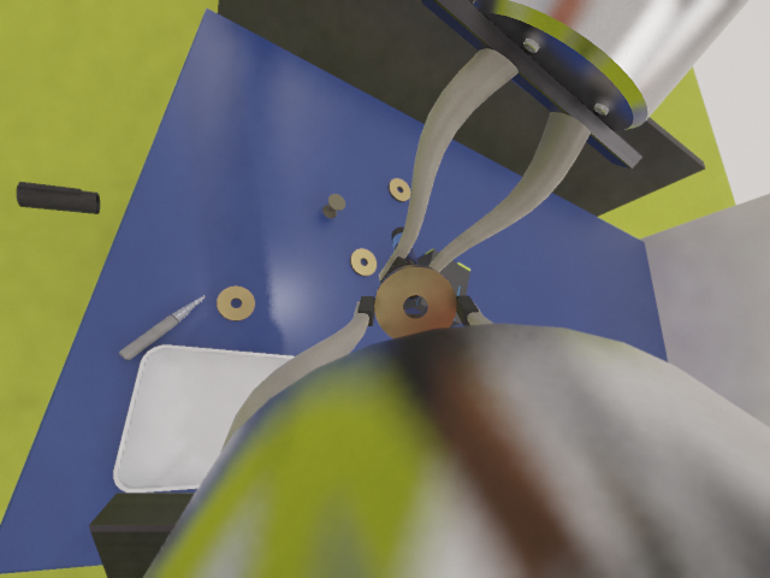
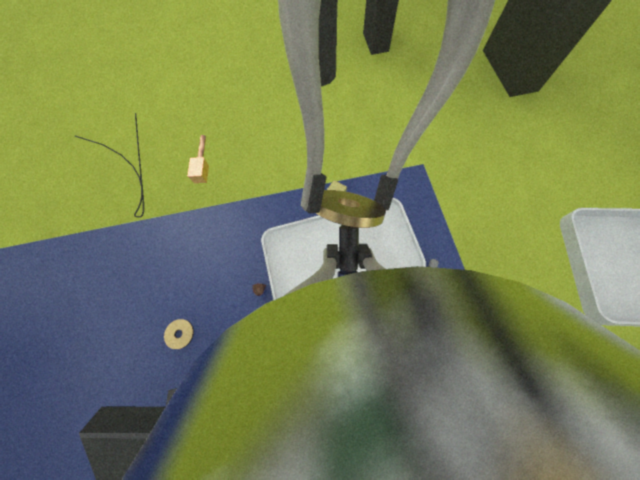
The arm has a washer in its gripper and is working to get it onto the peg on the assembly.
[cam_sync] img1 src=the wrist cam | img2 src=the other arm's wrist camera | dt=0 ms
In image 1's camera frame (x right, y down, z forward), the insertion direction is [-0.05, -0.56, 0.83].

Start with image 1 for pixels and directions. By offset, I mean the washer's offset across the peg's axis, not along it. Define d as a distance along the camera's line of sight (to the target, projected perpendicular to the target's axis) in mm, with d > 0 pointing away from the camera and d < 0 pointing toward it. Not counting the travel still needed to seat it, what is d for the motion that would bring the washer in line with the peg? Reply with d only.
-1.5
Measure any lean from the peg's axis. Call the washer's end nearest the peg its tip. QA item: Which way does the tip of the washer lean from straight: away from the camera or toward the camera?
The tip leans 17° away from the camera.
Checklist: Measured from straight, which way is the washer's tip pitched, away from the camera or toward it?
The tip is pitched 17° away from the camera.
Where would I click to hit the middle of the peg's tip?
[412, 293]
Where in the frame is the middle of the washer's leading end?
[414, 303]
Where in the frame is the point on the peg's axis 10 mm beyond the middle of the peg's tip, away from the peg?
[415, 307]
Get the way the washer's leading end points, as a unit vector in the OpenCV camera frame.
[0.01, -0.31, 0.95]
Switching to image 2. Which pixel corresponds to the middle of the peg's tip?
[349, 222]
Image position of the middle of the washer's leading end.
[346, 211]
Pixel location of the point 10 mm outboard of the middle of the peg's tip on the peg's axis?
[349, 200]
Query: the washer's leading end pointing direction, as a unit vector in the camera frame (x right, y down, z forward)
[-0.18, 0.88, 0.44]
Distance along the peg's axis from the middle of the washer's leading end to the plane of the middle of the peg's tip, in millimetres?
4.9 mm
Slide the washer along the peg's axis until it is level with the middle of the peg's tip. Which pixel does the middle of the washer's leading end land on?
[346, 222]
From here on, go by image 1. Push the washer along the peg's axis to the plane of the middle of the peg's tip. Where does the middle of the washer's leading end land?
[413, 296]
